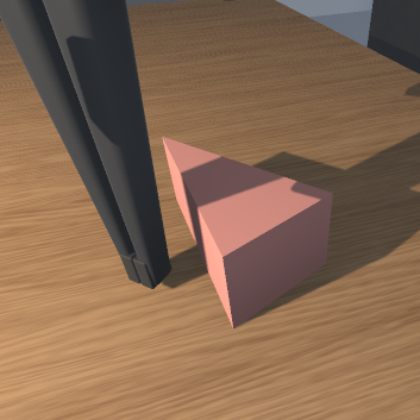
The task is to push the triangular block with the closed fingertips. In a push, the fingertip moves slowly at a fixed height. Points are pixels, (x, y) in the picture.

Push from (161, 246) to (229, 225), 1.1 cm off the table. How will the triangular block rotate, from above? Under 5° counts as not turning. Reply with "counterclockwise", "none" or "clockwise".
clockwise
